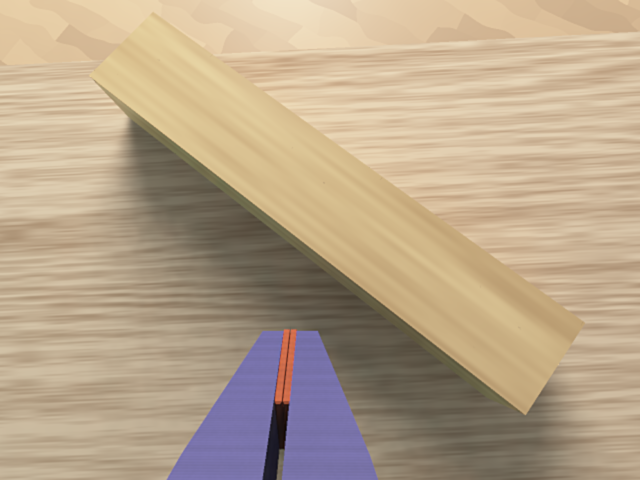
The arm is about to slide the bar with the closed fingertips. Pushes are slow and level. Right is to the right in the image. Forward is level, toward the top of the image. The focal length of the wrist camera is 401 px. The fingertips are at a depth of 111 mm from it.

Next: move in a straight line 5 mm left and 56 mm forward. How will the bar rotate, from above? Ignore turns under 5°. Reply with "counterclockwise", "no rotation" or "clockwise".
clockwise

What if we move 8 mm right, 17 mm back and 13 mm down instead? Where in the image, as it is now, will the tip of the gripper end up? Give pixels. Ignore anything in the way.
(320, 406)
